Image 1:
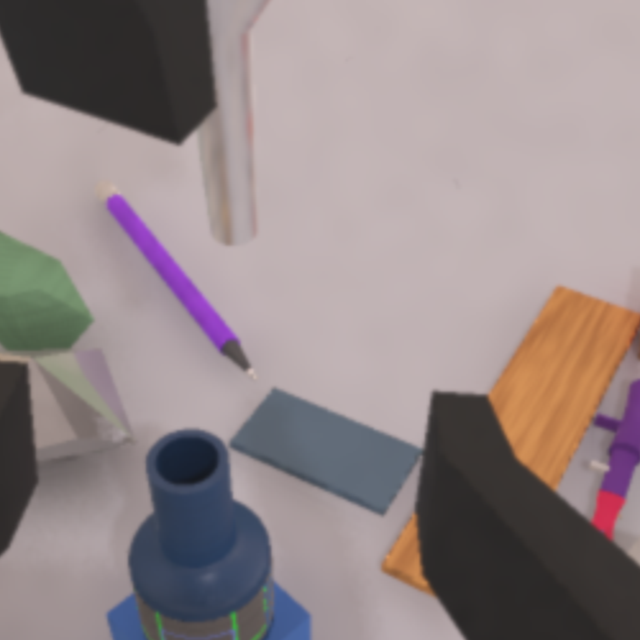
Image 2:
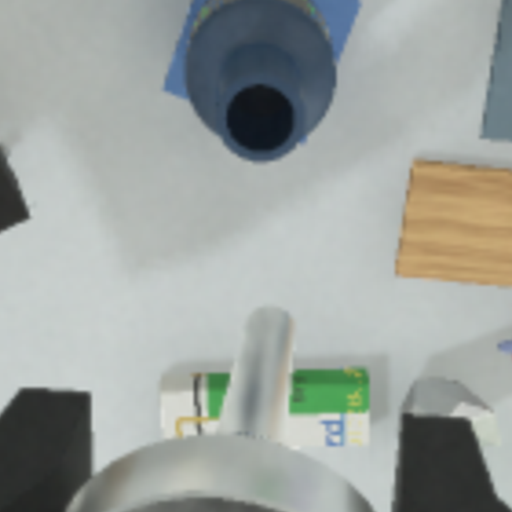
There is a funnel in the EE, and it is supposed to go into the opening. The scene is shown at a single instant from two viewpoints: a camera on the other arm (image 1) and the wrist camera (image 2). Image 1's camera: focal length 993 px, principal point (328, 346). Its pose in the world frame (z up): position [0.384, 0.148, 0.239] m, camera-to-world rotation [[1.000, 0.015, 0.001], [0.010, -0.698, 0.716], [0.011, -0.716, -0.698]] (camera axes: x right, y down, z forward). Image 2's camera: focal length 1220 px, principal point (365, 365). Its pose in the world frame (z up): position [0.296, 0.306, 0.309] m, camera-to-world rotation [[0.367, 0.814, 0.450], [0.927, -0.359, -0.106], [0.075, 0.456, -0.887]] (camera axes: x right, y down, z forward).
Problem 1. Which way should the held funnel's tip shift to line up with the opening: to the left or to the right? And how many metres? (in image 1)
left, 0.0127 m

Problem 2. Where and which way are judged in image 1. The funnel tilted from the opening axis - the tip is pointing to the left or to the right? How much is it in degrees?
right, 1°

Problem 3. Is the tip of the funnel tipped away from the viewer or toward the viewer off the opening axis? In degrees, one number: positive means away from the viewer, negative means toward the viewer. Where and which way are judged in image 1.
5

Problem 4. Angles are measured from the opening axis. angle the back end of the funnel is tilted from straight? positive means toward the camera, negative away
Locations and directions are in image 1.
+5°

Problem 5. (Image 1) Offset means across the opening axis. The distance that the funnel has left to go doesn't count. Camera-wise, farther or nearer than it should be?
Nearer
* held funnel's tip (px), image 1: (234, 229)
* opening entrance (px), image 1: (187, 460)
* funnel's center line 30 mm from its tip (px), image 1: (220, 69)
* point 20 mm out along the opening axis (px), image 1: (178, 394)
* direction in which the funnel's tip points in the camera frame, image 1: [-0.01, 0.65, 0.76]
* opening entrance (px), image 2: (260, 119)
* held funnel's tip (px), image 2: (270, 327)
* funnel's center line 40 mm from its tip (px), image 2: (243, 477)
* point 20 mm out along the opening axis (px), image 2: (260, 150)
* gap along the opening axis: 0.0639 m
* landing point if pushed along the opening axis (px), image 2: (268, 189)
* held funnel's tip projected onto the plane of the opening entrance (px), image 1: (251, 477)

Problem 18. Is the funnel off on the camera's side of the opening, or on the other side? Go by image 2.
the other side

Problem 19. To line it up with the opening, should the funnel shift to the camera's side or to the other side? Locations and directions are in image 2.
the camera's side
